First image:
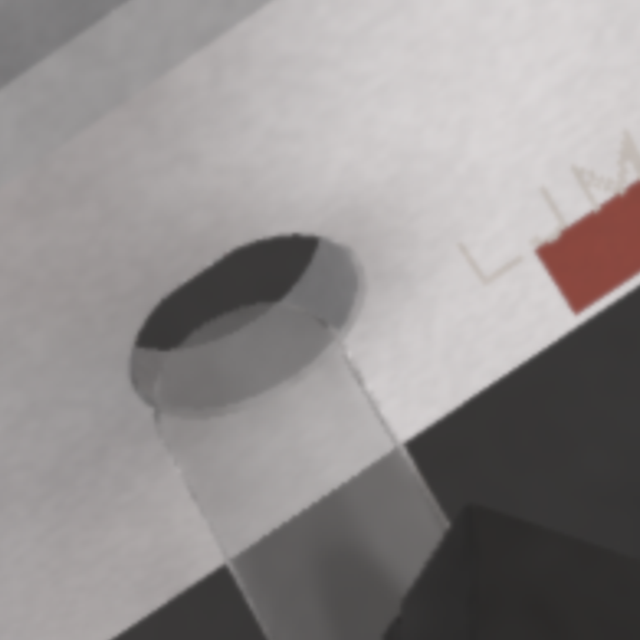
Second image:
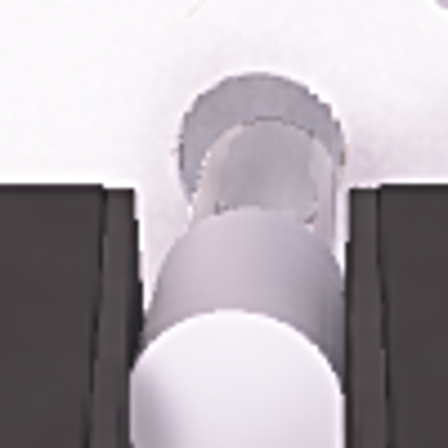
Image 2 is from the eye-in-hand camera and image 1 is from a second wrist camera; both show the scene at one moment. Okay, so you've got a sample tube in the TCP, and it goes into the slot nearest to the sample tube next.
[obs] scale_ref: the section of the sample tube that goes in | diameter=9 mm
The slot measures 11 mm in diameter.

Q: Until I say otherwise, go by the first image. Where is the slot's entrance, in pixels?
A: (249, 328)

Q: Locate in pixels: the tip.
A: (240, 369)

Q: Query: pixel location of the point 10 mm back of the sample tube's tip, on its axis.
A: (334, 538)

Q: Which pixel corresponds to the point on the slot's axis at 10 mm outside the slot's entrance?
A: (349, 496)

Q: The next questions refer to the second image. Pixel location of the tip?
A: (269, 179)

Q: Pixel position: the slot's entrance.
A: (260, 155)

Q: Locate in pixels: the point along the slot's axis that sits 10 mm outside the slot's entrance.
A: (253, 201)

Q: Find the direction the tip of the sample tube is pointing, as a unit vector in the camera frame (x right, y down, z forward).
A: [0.05, -0.35, 0.94]

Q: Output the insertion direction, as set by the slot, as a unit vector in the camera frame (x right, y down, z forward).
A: [0.04, -0.31, 0.95]

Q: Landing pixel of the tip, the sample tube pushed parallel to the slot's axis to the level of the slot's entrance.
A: (270, 171)

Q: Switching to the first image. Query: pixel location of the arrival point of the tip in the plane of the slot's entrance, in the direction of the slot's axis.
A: (223, 341)

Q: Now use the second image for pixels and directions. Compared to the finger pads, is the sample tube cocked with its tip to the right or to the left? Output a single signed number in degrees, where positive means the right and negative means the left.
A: 2.9

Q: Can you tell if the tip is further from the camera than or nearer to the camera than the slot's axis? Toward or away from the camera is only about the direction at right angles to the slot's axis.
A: Further

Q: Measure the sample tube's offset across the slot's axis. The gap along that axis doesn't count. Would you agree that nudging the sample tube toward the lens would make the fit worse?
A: No

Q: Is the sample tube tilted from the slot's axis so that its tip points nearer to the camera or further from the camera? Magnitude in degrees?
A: 2.3 degrees nearer

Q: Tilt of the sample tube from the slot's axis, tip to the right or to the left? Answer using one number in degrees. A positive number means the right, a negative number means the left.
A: 0.6

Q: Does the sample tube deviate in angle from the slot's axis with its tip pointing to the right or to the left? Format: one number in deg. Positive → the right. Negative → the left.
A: 0.6
